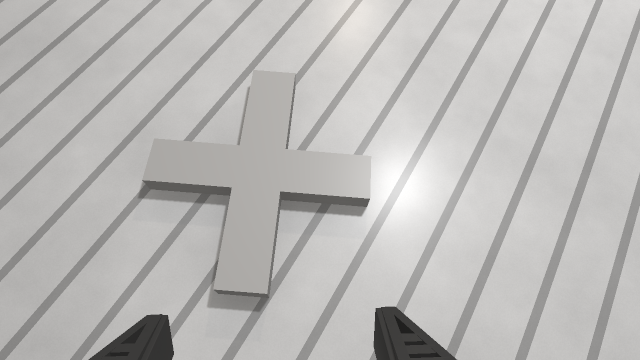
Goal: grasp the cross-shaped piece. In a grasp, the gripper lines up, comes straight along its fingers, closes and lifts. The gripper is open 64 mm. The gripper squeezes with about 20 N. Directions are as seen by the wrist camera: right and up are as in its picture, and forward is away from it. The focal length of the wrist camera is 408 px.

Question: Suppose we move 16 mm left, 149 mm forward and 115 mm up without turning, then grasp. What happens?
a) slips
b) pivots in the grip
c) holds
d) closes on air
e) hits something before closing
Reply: c

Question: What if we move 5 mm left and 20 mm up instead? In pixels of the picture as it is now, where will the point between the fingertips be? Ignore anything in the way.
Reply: (258, 266)

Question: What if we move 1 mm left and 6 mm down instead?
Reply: (269, 350)

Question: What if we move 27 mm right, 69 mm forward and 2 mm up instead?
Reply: (344, 273)
